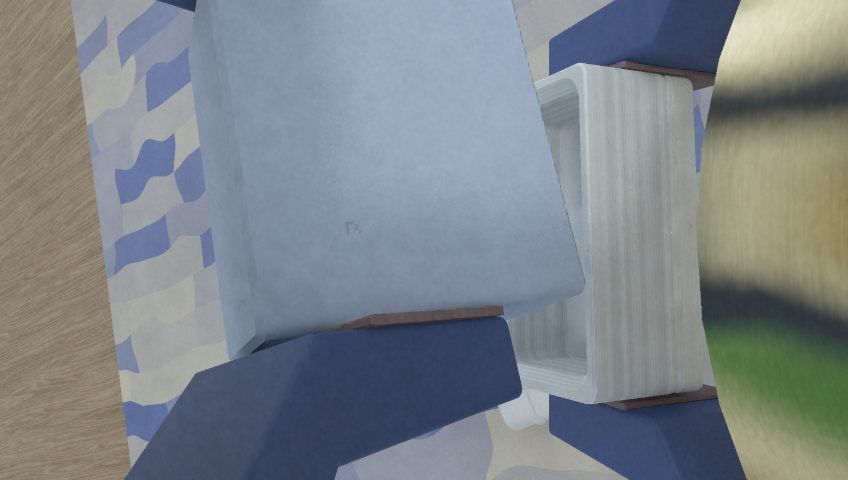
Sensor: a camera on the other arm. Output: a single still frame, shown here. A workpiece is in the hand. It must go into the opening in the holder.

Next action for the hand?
Tilt the workpiece's back end 5° toward the top of the picture, pivoting on its leading end. Twist it 14° clockwise, as seen from its back end. Shift the workpiece 11.9 mm toward the bottom of the picture and 12.1 mm further from the camera. Then slide it straight in.

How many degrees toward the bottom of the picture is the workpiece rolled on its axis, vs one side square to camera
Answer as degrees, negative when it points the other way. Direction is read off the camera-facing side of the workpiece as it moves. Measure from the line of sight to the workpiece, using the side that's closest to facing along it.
-22

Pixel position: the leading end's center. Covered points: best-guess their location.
(507, 159)

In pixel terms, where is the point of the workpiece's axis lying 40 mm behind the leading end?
(223, 170)

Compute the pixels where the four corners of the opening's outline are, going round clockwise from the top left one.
(494, 119), (570, 88), (579, 379), (500, 362)

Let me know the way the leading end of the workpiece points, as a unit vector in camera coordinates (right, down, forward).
[0.90, -0.09, 0.43]

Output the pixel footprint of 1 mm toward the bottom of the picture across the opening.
5.9

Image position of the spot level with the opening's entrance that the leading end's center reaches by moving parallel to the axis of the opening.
(581, 163)
